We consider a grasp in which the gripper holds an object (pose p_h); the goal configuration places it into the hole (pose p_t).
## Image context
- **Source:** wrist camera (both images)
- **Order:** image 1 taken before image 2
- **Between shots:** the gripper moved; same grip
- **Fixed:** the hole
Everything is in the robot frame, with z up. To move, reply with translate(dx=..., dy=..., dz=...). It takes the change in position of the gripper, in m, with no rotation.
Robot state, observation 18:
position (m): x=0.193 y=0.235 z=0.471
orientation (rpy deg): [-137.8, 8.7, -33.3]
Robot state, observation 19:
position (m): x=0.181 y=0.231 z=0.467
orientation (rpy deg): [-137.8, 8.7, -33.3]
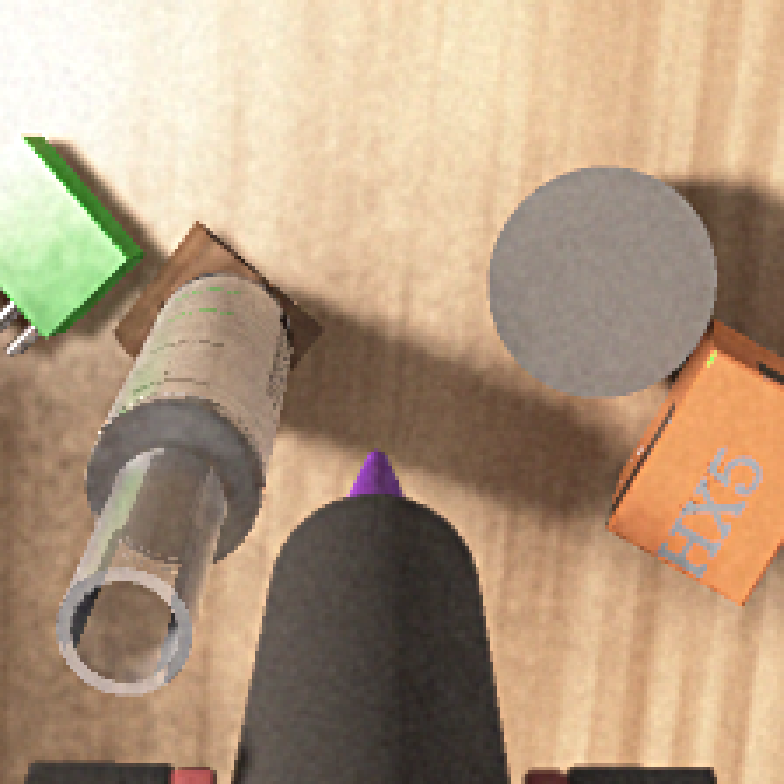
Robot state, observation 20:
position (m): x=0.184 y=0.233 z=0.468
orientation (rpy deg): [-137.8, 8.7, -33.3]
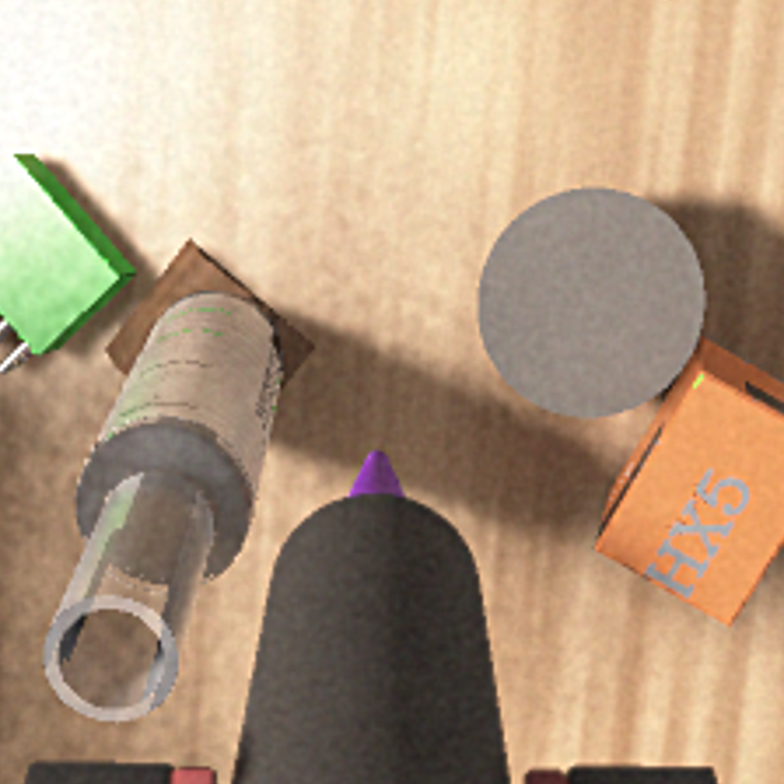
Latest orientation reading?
[-137.8, 8.7, -33.3]
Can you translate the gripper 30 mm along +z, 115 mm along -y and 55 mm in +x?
translate(dx=0.055, dy=-0.115, dz=0.030)
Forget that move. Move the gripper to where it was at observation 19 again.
translate(dx=-0.003, dy=-0.002, dz=-0.001)
